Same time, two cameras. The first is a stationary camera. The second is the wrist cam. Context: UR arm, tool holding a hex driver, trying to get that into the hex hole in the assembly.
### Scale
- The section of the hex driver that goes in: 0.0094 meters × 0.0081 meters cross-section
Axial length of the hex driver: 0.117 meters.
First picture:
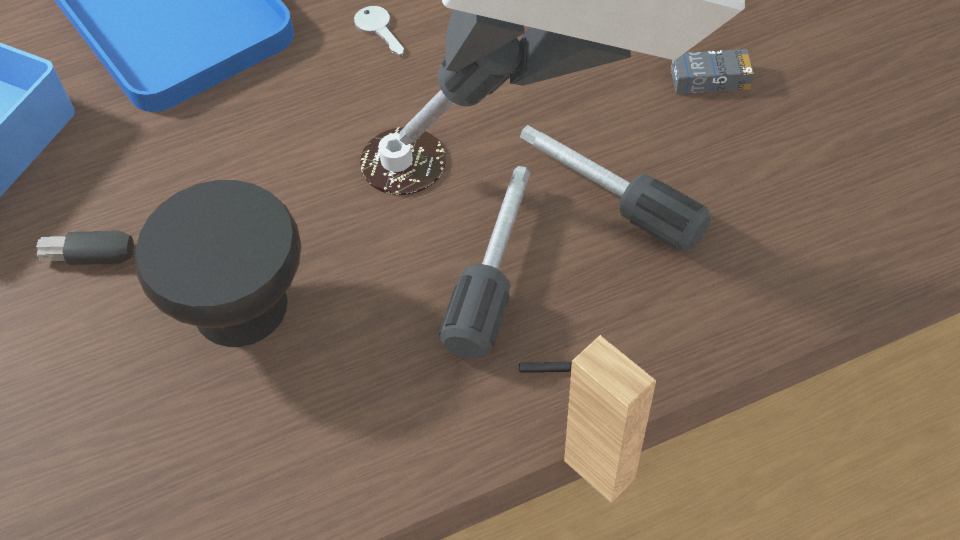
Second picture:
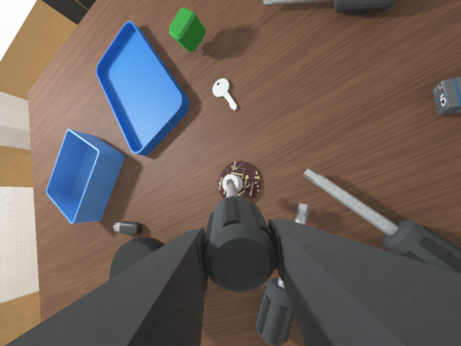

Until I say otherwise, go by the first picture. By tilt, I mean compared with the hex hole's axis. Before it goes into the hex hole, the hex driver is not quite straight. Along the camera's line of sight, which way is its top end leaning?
Toward the camera

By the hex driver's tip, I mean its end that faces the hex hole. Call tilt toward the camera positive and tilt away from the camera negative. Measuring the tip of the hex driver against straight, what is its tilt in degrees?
-21°

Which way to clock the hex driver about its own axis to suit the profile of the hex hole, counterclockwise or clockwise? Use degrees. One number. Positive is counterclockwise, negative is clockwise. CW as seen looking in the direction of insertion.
-16

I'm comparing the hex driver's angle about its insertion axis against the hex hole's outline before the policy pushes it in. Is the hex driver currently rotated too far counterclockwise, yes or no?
Yes.

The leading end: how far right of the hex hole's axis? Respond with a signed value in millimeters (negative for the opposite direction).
+6.7

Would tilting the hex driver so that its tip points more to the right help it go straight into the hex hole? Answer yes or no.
yes

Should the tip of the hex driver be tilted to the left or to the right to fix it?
The tip should be tilted to the right.

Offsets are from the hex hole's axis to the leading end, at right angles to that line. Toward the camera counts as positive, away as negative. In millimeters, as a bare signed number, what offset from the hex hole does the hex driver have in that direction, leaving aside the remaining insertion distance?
5.9

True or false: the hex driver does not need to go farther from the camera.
False
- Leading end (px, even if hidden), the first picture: (405, 137)
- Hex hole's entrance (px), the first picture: (394, 145)
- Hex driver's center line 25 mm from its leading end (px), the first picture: (423, 120)
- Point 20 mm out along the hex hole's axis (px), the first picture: (391, 121)
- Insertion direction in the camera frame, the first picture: [0.03, 0.56, 0.83]
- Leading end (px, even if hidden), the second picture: (231, 187)
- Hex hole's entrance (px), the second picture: (230, 183)
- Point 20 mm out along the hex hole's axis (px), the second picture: (220, 181)
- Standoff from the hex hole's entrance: 12.0 mm
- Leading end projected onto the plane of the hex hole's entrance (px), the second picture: (236, 187)
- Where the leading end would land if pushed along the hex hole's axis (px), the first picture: (407, 152)
